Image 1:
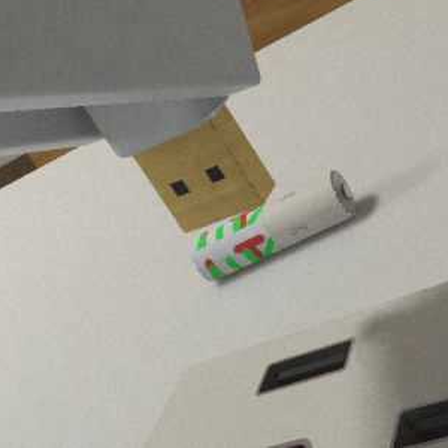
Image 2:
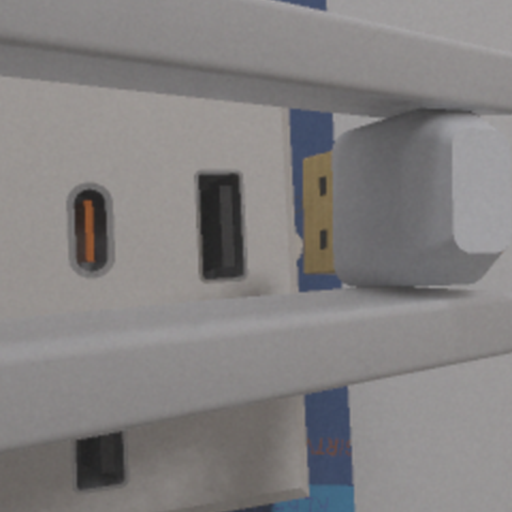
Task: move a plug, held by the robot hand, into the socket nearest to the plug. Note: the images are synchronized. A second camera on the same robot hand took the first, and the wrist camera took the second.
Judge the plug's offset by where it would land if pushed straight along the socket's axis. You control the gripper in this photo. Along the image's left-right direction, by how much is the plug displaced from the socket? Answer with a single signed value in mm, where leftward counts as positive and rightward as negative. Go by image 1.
-3.3 mm
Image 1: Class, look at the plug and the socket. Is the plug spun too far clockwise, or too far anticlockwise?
clockwise
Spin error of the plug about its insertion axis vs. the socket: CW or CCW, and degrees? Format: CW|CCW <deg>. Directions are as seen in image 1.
CW 2
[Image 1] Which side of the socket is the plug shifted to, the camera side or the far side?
The far side, 3.3 mm.
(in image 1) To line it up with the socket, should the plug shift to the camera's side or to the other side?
the camera's side
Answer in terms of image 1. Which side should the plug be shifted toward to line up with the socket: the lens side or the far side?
the lens side
